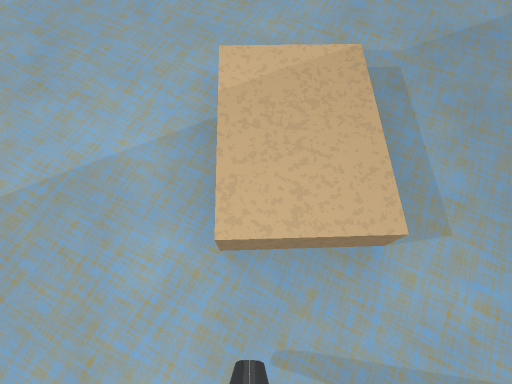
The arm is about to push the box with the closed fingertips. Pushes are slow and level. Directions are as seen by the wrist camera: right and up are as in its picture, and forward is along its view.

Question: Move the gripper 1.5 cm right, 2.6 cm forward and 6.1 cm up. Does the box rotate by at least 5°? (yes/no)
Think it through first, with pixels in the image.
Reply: The push goes from (249, 365) to (282, 198).
In the image, it goes mostly up.
The center of mass is at (296, 139).
The push's line passes through the center of mass.
Pushing up, through the center of mass, slides it with almost no turn.
Answer: no

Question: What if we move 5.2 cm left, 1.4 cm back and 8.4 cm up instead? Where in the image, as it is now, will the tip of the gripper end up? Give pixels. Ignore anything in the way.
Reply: (86, 130)
